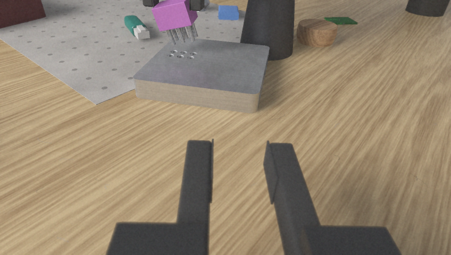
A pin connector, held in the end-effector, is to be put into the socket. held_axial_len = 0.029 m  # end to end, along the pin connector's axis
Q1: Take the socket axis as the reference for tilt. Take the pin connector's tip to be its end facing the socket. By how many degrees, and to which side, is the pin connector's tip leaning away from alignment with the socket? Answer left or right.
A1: 16.1 degrees, right

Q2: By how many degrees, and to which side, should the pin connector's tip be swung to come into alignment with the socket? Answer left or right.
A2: 16.1 degrees, left

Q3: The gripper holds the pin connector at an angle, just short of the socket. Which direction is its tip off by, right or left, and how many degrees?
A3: Right, 16.1 degrees

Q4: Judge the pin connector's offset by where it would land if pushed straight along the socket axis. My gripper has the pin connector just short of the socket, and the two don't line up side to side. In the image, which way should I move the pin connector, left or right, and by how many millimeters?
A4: Left, 2.7 mm
